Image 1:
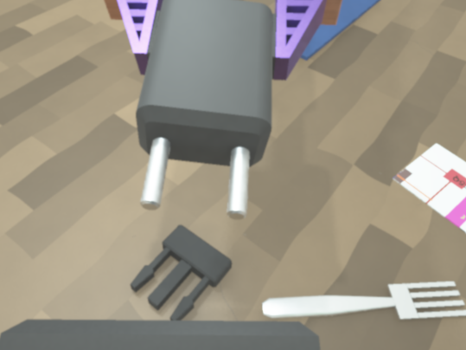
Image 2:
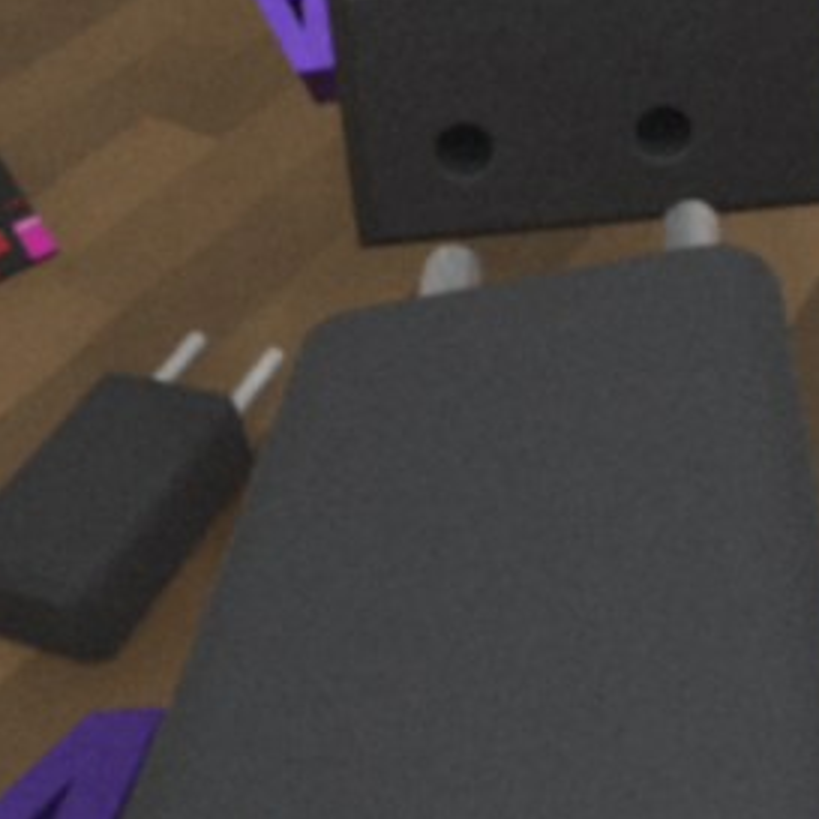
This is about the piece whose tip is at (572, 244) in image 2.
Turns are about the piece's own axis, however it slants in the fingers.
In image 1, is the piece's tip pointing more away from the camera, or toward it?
toward

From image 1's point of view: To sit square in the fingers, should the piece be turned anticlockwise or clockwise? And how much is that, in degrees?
8° anticlockwise

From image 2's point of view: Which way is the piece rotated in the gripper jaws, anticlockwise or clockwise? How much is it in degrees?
8° anticlockwise

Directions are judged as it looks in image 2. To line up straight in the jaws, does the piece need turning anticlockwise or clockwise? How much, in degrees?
8° clockwise
